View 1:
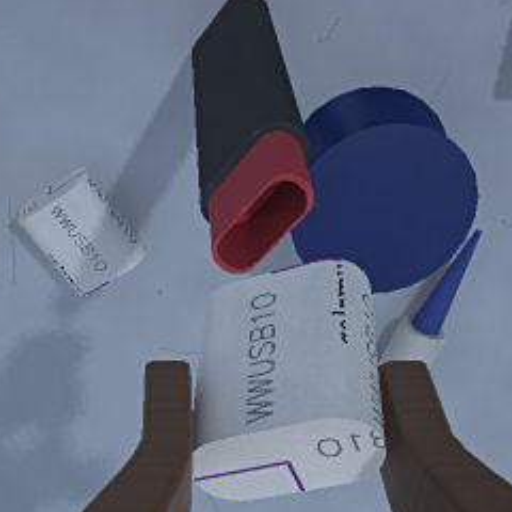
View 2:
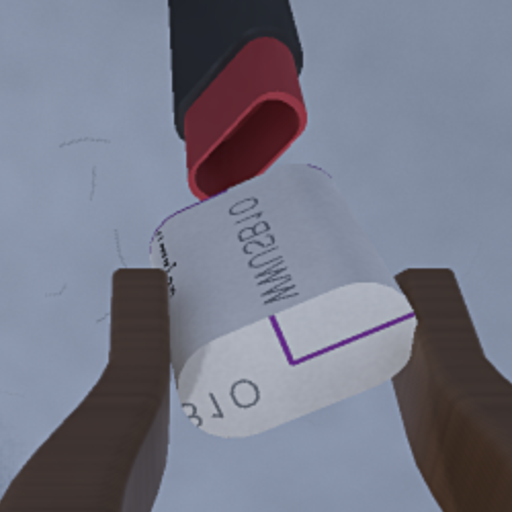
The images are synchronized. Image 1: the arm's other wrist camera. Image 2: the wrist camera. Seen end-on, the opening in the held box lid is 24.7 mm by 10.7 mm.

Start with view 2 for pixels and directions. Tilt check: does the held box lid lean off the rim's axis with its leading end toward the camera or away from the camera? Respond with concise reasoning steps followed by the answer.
Leading end at [245, 231]
30 mm back along its center line: [288, 341]
If it were straight, that would be at [263, 370]
The difference has a component of 23.1 px toward the camera
At about 6.0 px/mm, that's 23.1 / 6.0 = 3.8 mm
Its tail end leans asin(3.8 / 30) = 7° that way, so its leading end points away from the camera
Final answer: Away

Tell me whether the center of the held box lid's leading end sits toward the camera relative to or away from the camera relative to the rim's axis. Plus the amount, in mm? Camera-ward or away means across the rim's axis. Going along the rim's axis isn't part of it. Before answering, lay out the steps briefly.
View 2: leading end at [245, 231], rim at [246, 151]
View 1: leading end at [285, 303], rim at [261, 226]
Let g be the gap along the axis, d the offset away from view 2's camera, and s the offset to the right in view 2
s ≈ -1.9 mm
In view 2 it looks 11.5 mm out along the axis: 0.51 g + 0.86 d + 0.01 s = 11.5
In view 1 it looks 13.7 mm out along the axis: 0.48 g - 0.88 d - 0.03 s = 13.7
Solving: g = 25.4 mm, d = -1.7 mm
Final answer: 1.7 mm toward

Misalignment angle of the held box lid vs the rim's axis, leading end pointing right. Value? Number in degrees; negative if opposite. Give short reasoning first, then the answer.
Leading end at [245, 231]
30 mm back along its center line: [288, 341]
If it were straight, that would be at [263, 370]
The difference has a component of 28.4 px right
At about 8.17 px/mm, that's 28.4 / 8.17 = 3.5 mm
Its tail end leans asin(3.5 / 30) = 7° that way, so its leading end points left
Final answer: -7

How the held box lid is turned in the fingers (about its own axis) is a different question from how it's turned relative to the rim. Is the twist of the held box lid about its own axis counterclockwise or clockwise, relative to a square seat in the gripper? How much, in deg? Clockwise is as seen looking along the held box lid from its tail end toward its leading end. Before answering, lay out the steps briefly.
Across its leading end, its midline runs from [154, 271] to [338, 191]
Square in the fingers, that would run from [146, 236] to [342, 227]
So it's rolled about 24° counterclockwise
Final answer: 24 degrees counterclockwise

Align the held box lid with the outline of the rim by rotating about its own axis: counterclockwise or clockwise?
Counterclockwise

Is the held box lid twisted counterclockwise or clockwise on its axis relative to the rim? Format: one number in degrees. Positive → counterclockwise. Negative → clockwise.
-29
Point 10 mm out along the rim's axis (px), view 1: [265, 251]
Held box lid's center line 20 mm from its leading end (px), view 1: [284, 387]
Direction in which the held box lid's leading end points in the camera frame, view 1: [0.09, -0.76, 0.64]
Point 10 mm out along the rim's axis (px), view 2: [251, 183]
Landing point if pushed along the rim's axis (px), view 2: [233, 143]
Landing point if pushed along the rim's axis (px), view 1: [272, 232]

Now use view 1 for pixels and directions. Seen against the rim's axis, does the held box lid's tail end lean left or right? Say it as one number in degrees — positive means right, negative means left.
-7
